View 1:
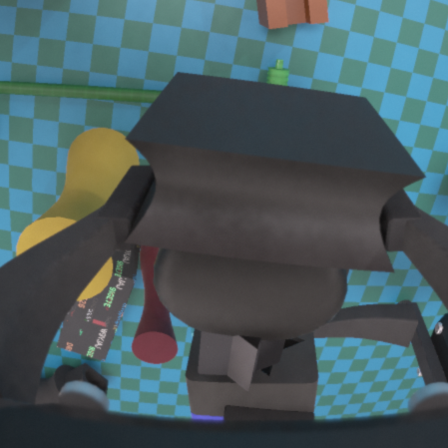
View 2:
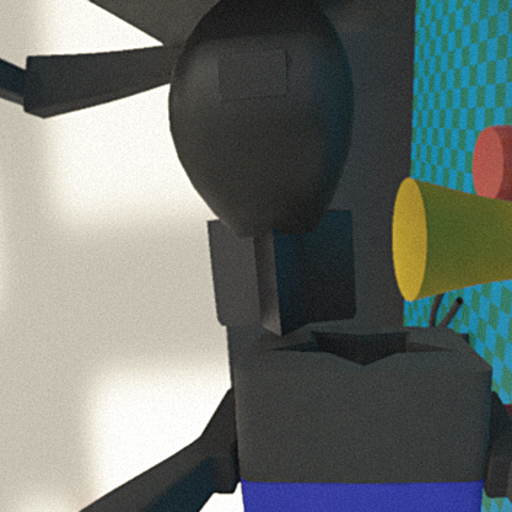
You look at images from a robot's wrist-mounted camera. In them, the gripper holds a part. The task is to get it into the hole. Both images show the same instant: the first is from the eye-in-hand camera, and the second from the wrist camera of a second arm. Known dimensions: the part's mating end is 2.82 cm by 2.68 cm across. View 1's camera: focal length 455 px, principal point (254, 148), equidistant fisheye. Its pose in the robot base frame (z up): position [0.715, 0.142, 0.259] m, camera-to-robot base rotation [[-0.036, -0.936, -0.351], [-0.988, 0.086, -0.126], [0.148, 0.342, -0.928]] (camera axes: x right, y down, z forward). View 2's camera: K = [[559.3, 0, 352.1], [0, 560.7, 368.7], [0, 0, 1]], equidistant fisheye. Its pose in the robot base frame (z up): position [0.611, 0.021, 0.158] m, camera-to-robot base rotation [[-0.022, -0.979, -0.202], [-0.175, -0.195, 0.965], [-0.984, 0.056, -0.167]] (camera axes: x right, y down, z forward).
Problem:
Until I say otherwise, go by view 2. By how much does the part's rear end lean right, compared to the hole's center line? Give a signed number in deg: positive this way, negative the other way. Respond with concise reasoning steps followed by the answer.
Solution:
Tip at (288, 316)
50 mm back along its center line: (272, 71)
If it were straight, that would be at (288, 77)
The difference has a component of 13.9 px left
At about 4.99 px/mm, that's 13.9 / 4.99 = 2.8 mm
Its rear end leans asin(2.8 / 50) = 3° that way, so its tip points right
So: -3
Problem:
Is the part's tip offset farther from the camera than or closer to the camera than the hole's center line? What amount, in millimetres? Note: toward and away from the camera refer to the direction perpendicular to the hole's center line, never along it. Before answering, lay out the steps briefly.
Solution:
View 2: tip at (288, 316), hole at (361, 344)
View 1: tip at (235, 359), hole at (253, 340)
Let g be the gap along the axis, d the offset away from view 2's camera, and s the offset to the right in view 2
s ≈ -14.9 mm
In view 2 it looks 5.7 mm out along the axis: 0.98 g + 0.19 d + 0.01 s = 5.7
In view 1 it looks -5.9 mm across the axis (right is positive): -1.0 d - 0.02 s = -5.9
Solving: g = 4.8 mm, d = 6.2 mm
So: Farther, 6.2 mm
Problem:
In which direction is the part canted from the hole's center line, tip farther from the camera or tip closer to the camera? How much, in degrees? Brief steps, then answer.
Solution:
If it were straight, the part would be seen about 82° from end-on
It's seen about 75° from end-on
Its rear end leans 82 - 75 = 7° closer to the camera, so its tip points farther from the camera
So: Farther, 7 deg
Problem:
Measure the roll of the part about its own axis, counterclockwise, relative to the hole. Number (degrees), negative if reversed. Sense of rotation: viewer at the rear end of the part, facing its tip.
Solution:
1
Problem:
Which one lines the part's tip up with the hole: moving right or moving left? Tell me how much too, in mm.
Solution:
Right, 14.9 mm
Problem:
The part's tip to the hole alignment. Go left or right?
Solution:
Right
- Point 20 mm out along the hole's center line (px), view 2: (362, 242)
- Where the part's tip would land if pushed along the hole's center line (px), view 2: (288, 339)
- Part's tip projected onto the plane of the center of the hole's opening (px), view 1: (236, 369)
